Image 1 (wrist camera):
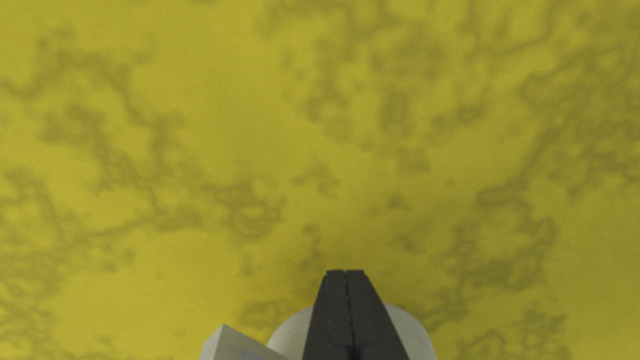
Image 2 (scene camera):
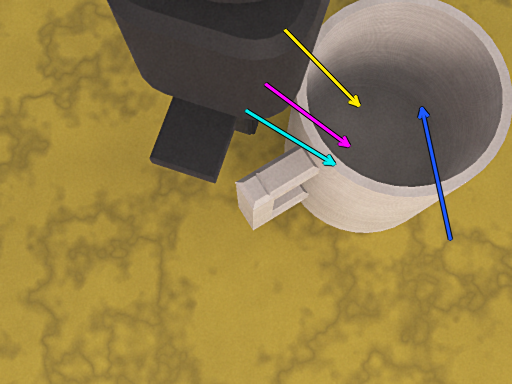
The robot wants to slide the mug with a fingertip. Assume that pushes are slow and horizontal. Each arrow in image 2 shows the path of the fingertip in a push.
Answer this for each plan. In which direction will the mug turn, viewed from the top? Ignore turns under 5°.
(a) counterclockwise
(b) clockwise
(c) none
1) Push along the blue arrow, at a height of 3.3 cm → a
